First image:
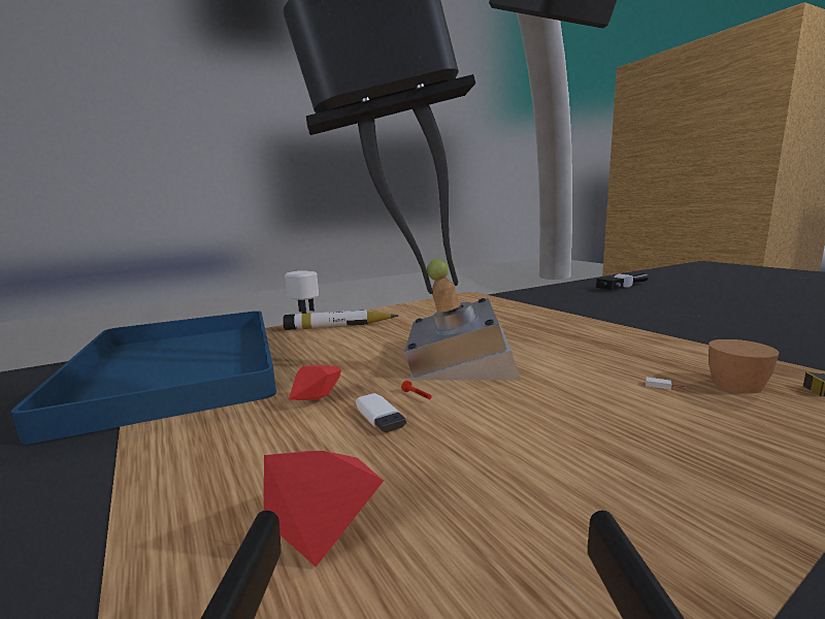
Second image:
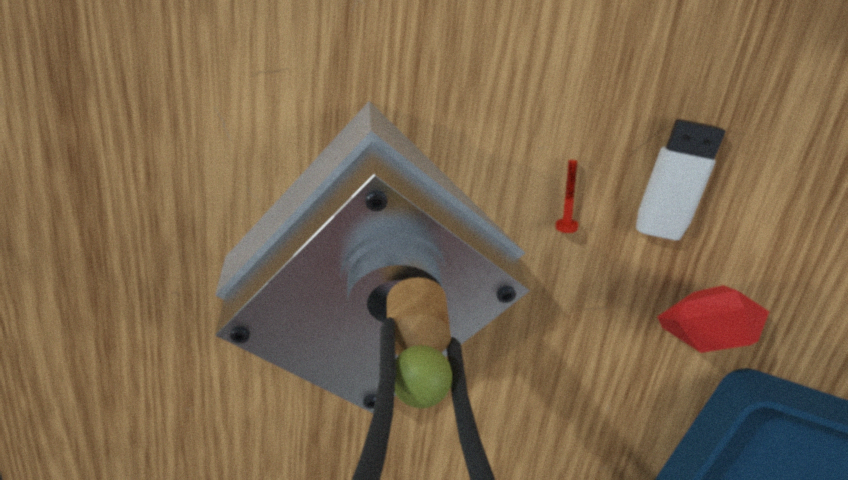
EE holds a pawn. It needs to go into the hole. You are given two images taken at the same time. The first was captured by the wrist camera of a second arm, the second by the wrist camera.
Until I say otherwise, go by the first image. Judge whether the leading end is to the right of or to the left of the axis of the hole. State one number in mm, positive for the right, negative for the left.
-2
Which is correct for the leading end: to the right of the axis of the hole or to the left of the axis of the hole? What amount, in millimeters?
left, 2 mm
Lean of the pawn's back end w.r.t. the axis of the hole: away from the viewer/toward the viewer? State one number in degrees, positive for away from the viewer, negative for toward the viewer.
1.2
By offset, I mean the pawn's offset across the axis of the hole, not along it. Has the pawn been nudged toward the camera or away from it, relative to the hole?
Toward it
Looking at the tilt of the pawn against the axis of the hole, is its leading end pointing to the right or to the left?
left
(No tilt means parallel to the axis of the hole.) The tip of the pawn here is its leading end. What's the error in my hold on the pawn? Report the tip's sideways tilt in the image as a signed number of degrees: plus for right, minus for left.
-2.8°
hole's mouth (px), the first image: [452, 309]
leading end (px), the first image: [448, 308]
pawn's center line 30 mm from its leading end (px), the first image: [436, 266]
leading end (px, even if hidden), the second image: [416, 299]
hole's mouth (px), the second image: [396, 303]
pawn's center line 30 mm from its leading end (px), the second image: [421, 384]
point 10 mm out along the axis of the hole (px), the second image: [398, 328]
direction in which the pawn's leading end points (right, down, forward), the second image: [-0.05, -0.58, 0.81]
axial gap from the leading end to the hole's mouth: 3 mm
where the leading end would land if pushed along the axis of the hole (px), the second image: [415, 292]
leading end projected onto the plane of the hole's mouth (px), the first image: [450, 312]
